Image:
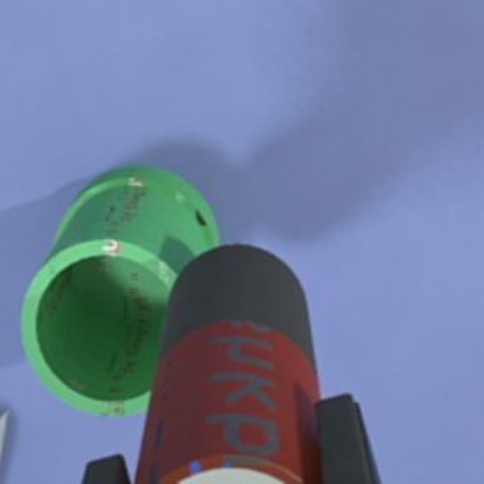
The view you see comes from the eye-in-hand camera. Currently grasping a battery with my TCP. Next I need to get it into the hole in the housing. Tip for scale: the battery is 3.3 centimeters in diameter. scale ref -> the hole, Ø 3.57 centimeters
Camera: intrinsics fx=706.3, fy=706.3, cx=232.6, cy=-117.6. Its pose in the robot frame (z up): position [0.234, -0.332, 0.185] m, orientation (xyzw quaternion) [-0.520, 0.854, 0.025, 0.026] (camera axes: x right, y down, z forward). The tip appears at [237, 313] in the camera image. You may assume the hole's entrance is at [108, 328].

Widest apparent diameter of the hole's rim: 150 px
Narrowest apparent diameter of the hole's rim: 142 px
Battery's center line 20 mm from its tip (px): [236, 373]
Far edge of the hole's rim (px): [90, 398]
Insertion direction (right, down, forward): [0.07, -0.02, 1.00]
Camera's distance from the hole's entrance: 20.2 cm
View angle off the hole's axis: 35°
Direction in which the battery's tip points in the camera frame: [0.02, 0.00, 1.00]
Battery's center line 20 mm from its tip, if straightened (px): [230, 375]
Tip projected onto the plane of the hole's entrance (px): [238, 306]
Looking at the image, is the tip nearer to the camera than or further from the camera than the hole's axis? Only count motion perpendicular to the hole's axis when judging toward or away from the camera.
Nearer
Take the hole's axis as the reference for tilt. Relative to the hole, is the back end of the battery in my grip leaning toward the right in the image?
Yes
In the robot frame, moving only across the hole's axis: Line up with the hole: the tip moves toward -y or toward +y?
+y
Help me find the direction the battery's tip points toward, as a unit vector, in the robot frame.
[0.01, 0.05, -1.00]
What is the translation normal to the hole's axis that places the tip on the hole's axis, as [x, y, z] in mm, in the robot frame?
[8.3, 30.8, 0.0]
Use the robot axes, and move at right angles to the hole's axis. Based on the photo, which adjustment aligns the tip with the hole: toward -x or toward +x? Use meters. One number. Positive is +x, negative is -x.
0.008
